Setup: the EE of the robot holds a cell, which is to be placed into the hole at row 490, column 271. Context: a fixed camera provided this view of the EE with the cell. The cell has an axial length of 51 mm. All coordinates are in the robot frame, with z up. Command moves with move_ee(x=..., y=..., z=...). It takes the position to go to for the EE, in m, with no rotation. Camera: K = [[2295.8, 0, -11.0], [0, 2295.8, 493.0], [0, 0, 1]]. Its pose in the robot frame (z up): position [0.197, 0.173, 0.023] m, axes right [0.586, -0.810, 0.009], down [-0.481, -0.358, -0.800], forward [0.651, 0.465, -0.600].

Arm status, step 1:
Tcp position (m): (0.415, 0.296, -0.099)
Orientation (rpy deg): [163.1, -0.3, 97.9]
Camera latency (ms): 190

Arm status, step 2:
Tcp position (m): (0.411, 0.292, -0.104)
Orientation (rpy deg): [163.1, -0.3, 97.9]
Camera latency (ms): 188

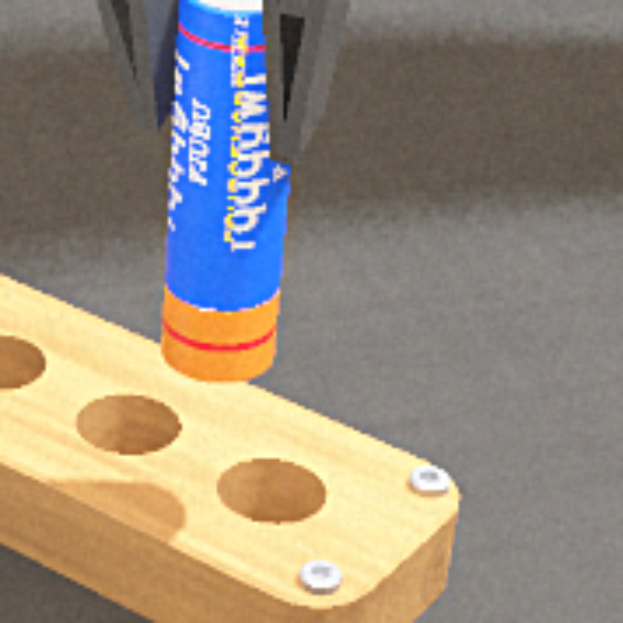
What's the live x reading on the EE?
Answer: 0.411
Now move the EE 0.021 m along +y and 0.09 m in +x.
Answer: move_ee(x=0.501, y=0.313, z=-0.104)
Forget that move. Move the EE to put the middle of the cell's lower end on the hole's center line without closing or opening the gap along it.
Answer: move_ee(x=0.421, y=0.287, z=-0.104)
